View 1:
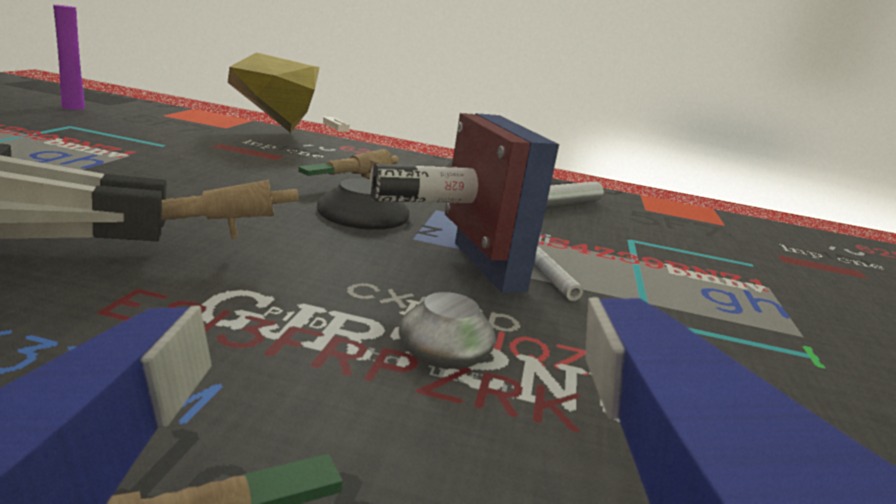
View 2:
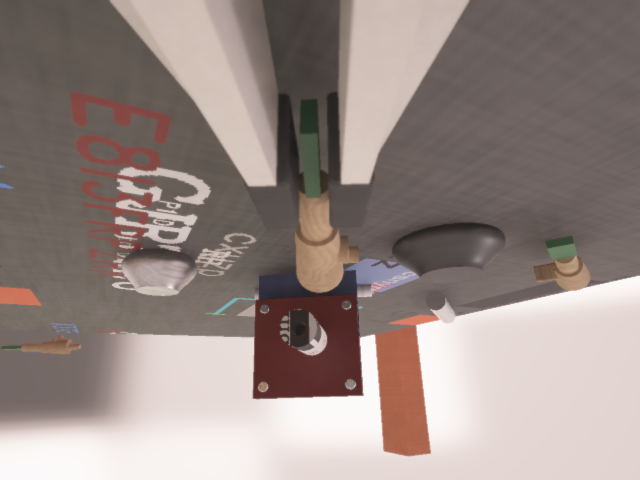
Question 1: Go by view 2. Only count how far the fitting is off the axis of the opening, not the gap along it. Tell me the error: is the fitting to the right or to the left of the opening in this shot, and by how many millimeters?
To the right, 12 millimeters
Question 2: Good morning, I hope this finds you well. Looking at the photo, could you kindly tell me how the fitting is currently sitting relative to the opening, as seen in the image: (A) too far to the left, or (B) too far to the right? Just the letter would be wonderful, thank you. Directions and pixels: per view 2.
B
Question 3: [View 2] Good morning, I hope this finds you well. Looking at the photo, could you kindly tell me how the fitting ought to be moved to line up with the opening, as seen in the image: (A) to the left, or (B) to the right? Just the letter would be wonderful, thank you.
A
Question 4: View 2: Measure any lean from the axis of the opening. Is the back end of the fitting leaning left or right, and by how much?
Right, 4°
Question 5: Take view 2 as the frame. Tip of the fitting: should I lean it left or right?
Right.
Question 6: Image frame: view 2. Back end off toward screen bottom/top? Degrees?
Toward screen top, 10°
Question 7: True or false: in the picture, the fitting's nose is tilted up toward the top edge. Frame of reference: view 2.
False
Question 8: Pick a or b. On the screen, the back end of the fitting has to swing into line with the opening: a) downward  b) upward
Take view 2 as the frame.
a
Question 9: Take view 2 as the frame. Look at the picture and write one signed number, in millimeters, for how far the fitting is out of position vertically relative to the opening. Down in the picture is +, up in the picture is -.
-11 mm
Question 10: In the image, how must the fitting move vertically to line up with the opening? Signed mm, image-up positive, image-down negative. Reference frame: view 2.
-11 mm
